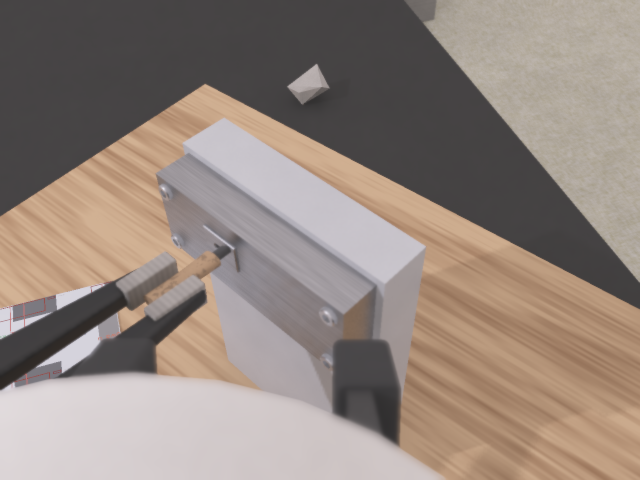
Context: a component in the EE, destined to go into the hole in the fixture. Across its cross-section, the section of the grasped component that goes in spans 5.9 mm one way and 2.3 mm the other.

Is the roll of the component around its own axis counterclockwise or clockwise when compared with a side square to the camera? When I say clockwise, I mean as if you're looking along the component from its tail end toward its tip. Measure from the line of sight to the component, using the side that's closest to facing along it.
clockwise
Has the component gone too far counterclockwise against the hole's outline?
Yes
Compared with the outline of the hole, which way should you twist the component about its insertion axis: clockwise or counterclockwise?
Twist it clockwise.
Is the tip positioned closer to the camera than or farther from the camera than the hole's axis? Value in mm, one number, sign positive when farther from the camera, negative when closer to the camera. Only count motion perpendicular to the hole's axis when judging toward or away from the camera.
-6.3
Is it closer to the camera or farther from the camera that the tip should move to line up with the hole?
farther
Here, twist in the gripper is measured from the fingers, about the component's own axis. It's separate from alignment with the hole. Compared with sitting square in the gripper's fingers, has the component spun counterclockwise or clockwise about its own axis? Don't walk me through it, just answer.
counterclockwise
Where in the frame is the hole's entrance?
(220, 249)
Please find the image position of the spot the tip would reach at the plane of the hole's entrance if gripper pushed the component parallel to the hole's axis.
(227, 248)
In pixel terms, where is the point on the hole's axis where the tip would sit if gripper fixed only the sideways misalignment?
(219, 250)
